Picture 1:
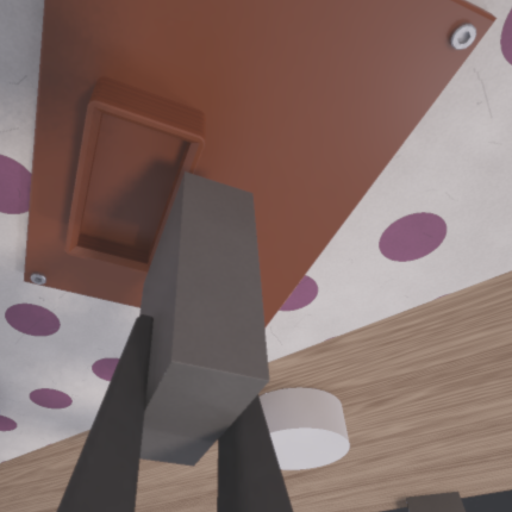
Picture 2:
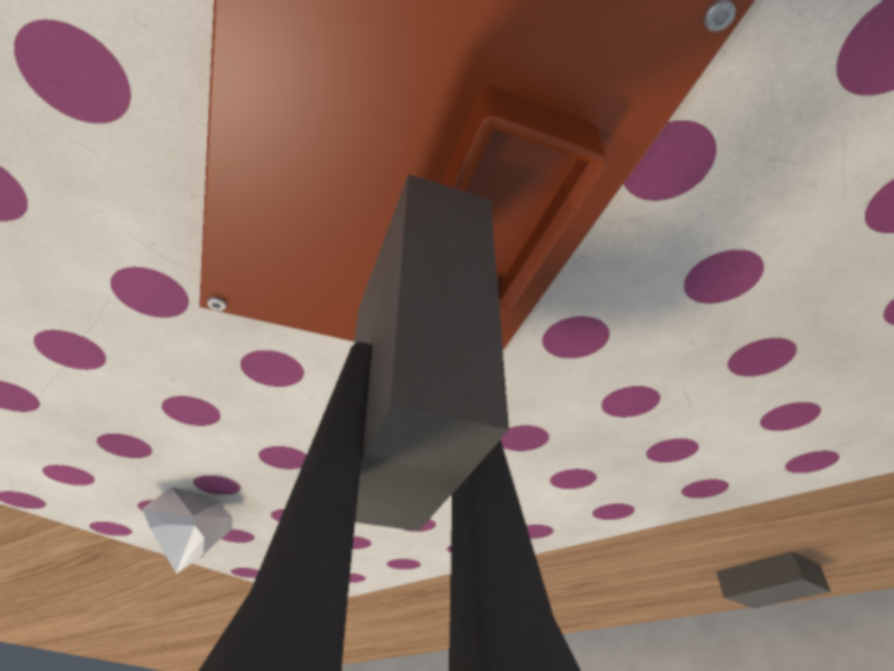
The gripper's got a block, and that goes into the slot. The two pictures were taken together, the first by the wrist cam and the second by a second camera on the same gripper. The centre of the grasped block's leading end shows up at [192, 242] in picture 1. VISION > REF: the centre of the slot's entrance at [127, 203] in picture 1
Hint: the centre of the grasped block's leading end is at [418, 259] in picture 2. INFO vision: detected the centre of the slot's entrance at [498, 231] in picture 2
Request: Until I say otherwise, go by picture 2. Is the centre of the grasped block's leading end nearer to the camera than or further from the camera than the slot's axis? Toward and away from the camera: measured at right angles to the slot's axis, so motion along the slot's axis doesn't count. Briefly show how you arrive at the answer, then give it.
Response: Picture 2: leading end at [418, 259], slot at [498, 231]
Picture 1: leading end at [192, 242], slot at [127, 203]
Let g be the gap along the axis, d the offset away from picture 2's camera, and s the offset to the right in picture 2
s ≈ -18.5 mm
In picture 2 it looks 4.1 mm out along the axis: 0.64 g + 0.76 d + 0.08 s = 4.1
In picture 1 it looks 5.9 mm out along the axis: 0.62 g - 0.74 d + 0.26 s = 5.9
Solving: g = 13.0 mm, d = -3.6 mm
Final answer: Nearer

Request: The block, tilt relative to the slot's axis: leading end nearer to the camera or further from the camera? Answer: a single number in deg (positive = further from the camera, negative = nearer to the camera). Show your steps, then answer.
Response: If it were straight, the block would be seen about 42° from end-on
It's seen about 42° from end-on
Its tail end leans 42 - 42 = 0°
Final answer: 0

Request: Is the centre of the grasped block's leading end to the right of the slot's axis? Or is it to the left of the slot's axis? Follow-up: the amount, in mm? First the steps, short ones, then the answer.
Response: Leading end at [418, 259], slot at [498, 231]
Gap along the axis ≈ 13.0 mm
Pushed straight in, it lands at [420, 221]
Its miss has a component of 78.6 px to the left
Scale that way ≈ 4.25 px/mm
Offset = 78.6 / 4.25 = 18.5 mm
Final answer: Left, 18.5 mm
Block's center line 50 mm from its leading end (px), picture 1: [185, 414]
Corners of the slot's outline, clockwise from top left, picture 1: [100, 116], [190, 146], [146, 268], [75, 249]
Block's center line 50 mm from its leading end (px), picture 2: [407, 469]
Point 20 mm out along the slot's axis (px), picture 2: [504, 291]
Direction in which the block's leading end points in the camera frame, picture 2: [0.00, -0.77, 0.64]
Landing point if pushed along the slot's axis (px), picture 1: [194, 211]
